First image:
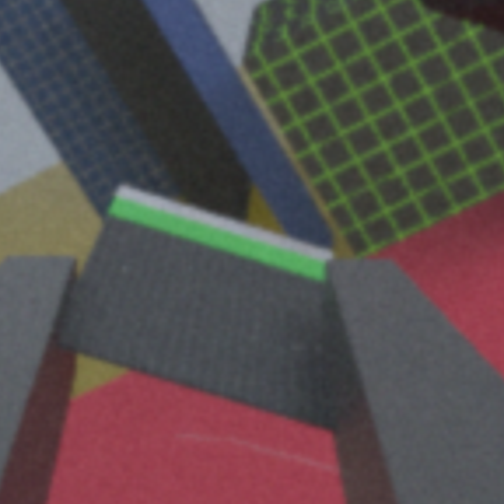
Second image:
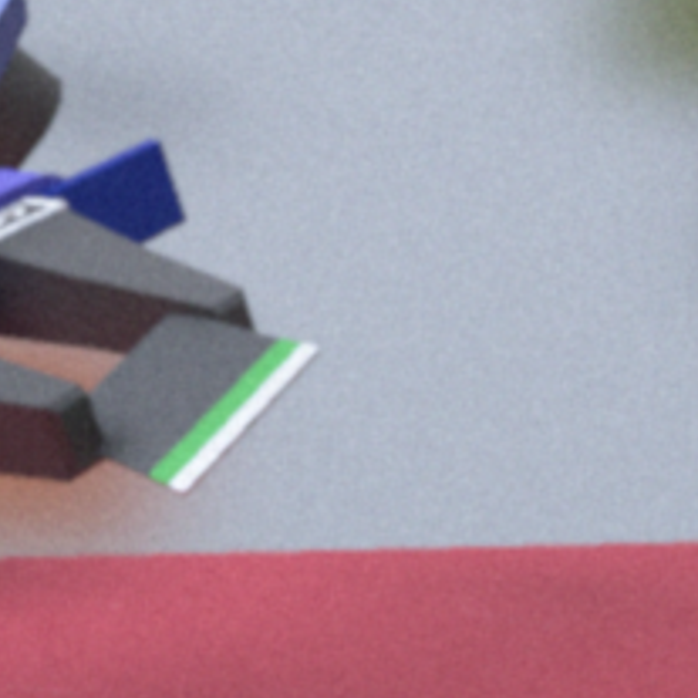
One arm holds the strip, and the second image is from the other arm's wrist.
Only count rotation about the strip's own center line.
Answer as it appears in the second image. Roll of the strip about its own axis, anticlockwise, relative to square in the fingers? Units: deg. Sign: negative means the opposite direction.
16
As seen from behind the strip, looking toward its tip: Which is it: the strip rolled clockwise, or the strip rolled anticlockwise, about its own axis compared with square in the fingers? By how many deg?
Clockwise, 16°
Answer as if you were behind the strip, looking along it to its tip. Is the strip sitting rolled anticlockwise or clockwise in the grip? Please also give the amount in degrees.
Clockwise, 16°
